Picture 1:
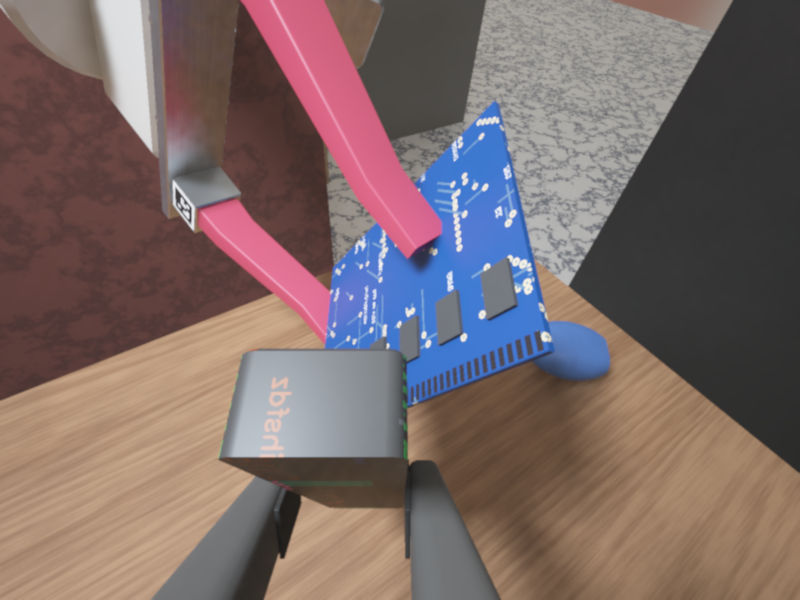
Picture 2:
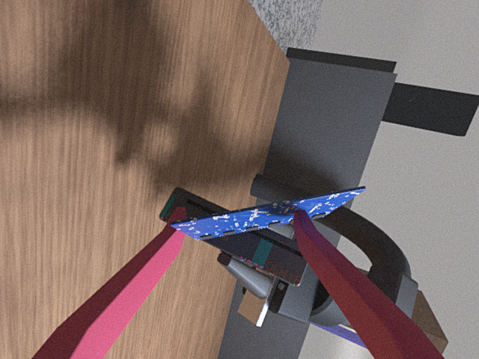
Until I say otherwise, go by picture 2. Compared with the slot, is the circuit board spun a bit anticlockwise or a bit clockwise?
anticlockwise

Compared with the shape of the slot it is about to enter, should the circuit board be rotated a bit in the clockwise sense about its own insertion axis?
Yes

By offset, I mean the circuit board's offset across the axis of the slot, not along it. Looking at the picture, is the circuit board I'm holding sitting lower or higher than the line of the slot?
lower

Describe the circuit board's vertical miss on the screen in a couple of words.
Too far down

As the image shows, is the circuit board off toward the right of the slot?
Yes

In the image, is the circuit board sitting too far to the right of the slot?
Yes

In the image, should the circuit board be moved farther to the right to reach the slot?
No

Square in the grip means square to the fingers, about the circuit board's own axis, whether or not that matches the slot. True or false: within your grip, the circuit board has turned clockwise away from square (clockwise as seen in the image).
False

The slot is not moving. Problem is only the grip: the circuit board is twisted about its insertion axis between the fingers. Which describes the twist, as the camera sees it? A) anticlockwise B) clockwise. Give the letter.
A

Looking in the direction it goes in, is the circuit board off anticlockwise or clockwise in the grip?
anticlockwise
